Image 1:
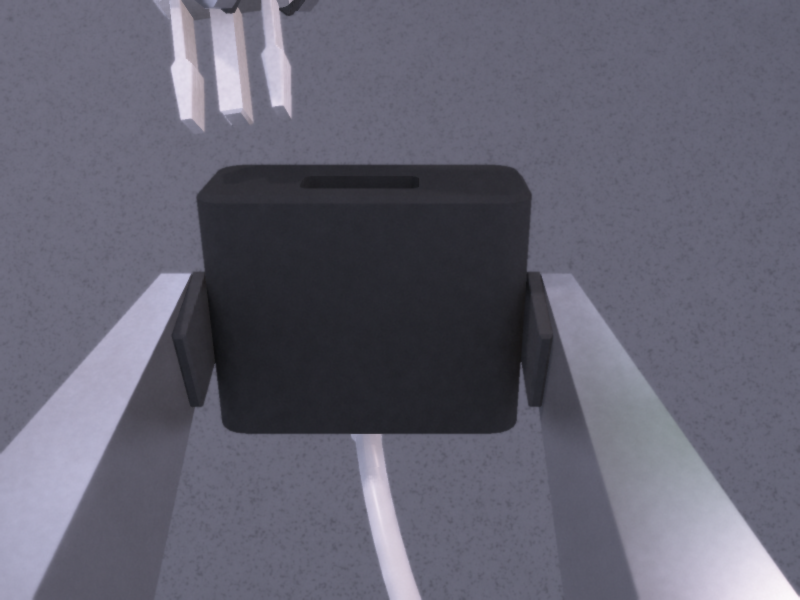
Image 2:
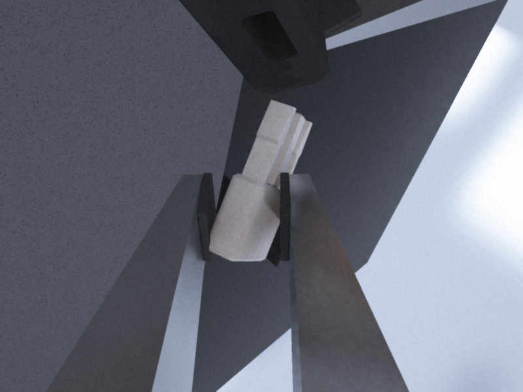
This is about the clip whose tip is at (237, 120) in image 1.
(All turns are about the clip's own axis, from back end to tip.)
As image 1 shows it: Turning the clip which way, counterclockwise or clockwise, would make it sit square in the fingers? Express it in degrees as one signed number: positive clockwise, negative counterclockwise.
-22
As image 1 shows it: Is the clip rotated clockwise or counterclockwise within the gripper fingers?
clockwise
